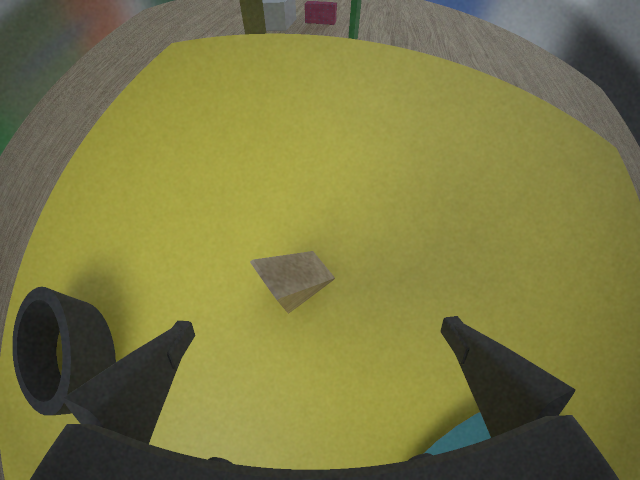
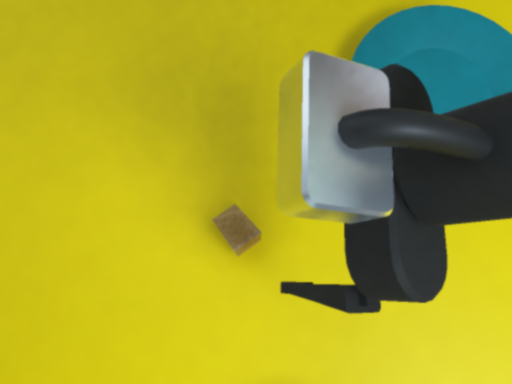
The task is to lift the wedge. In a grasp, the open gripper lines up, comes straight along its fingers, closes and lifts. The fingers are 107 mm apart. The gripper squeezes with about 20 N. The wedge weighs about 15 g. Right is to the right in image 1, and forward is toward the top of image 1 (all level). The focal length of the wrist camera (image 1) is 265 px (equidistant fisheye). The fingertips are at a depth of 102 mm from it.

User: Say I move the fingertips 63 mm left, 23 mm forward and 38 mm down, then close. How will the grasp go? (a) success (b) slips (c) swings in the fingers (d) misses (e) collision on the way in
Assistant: e
